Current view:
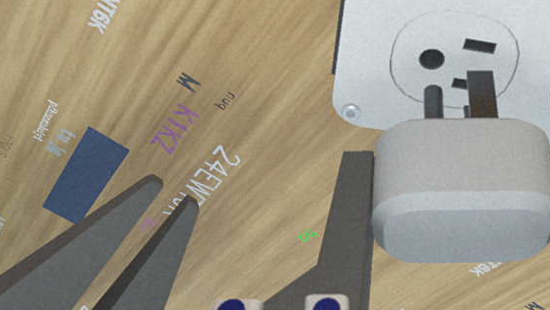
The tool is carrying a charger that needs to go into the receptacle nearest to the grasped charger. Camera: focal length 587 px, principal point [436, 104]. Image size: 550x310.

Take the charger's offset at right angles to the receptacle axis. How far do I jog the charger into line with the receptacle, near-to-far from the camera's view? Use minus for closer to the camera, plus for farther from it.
-1 mm

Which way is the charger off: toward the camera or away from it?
Away from the camera, 1 mm.

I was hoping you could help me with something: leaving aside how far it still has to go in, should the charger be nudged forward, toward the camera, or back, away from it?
forward

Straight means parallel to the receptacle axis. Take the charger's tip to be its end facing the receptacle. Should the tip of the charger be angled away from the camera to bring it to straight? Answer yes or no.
yes

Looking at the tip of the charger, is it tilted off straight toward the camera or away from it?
Toward

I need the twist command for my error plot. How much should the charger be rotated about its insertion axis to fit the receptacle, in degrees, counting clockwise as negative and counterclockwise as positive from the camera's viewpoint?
-11.4°
